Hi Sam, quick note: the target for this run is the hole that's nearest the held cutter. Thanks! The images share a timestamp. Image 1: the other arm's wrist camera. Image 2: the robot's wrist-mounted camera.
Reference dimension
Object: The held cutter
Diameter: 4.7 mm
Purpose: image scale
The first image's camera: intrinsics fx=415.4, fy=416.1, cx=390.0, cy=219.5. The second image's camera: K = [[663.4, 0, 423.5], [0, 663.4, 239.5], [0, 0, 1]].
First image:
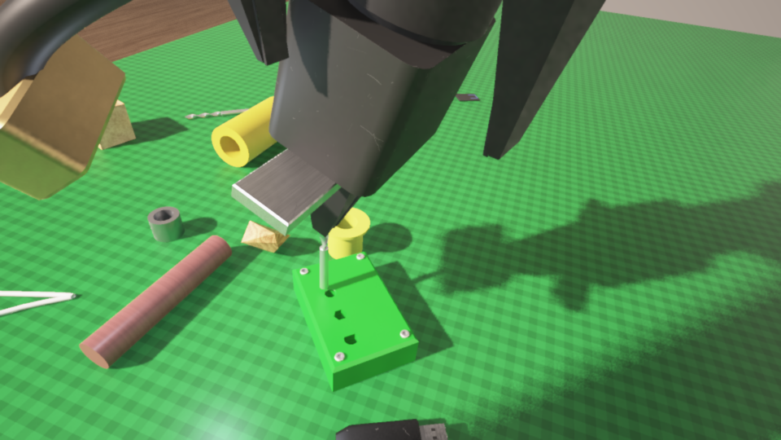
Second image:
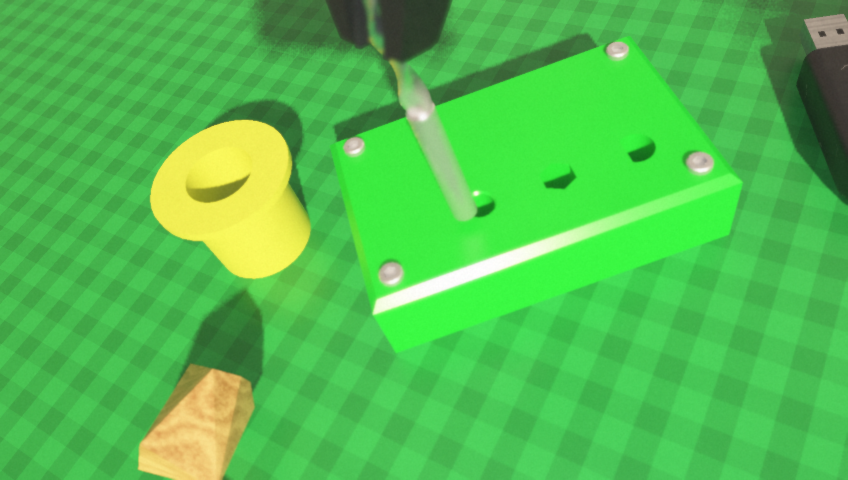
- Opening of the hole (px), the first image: (330, 293)
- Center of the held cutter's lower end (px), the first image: (324, 287)
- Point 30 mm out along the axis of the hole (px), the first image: (329, 253)
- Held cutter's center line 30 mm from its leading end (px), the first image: (324, 243)
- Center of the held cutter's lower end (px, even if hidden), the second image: (465, 212)
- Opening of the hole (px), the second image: (480, 204)
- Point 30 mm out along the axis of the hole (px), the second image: (450, 89)
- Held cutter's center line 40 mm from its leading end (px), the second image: (390, 44)
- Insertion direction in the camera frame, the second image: [0.22, 0.55, 0.80]
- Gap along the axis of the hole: 2 mm
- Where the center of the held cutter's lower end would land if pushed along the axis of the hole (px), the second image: (467, 219)
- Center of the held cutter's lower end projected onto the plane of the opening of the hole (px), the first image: (324, 290)
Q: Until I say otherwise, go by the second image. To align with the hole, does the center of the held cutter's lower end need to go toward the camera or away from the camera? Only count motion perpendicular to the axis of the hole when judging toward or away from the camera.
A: Away
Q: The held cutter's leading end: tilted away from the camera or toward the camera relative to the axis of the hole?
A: Toward
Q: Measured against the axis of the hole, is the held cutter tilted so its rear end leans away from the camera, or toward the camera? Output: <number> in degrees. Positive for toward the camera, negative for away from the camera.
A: -2.4
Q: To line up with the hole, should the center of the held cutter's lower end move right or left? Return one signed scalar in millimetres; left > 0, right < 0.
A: -3
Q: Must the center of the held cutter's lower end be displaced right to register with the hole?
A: Yes
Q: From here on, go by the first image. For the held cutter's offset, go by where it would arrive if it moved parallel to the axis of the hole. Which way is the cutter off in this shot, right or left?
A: It's off to the left.
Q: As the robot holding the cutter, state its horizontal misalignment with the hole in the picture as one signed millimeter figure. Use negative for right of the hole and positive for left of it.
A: +3 mm
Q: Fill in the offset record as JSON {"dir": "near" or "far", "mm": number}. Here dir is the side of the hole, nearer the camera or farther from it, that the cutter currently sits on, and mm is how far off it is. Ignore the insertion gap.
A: {"dir": "far", "mm": 2}
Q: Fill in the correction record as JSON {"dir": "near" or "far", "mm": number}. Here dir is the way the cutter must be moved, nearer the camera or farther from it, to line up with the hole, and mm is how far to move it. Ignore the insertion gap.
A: {"dir": "near", "mm": 2}
